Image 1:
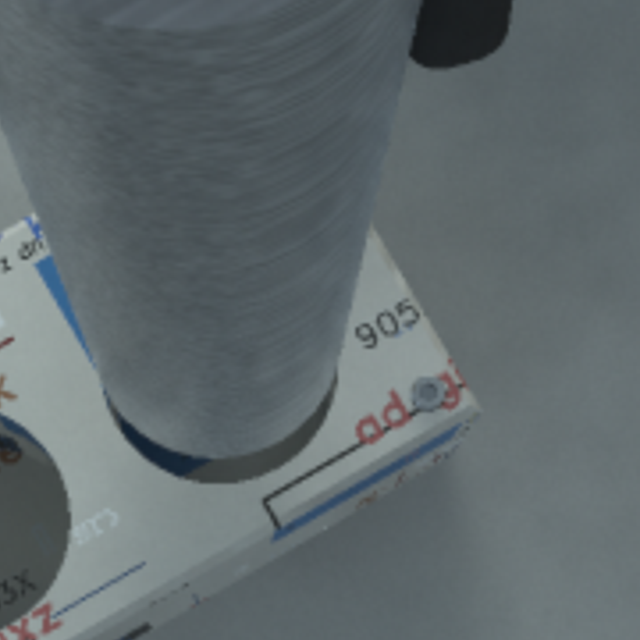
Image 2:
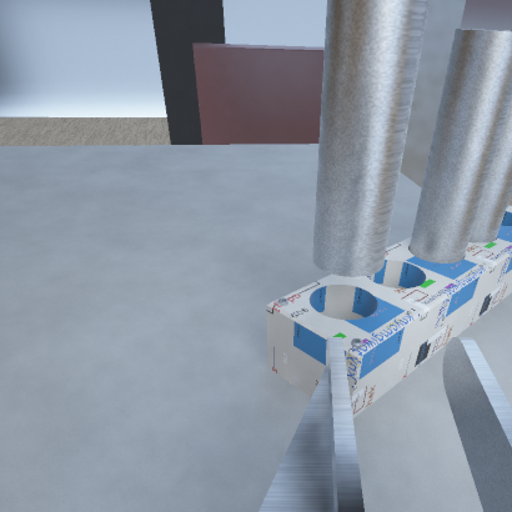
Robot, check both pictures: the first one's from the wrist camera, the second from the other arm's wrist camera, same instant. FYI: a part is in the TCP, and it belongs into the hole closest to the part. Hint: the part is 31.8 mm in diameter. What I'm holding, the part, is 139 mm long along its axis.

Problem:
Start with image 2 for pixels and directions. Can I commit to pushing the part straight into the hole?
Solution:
Yes. It's lined up and straight, so guide it straight in.
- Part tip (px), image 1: (216, 333)
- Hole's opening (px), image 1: (219, 365)
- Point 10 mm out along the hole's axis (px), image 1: (218, 349)
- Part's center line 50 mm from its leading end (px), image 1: (208, 219)
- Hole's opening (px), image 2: (343, 301)
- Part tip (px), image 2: (348, 260)
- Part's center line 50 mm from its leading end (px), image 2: (362, 133)
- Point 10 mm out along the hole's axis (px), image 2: (345, 282)
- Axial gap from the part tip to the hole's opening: 2.07 cm
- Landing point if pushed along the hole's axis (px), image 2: (343, 300)
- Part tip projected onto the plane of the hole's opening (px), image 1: (219, 367)
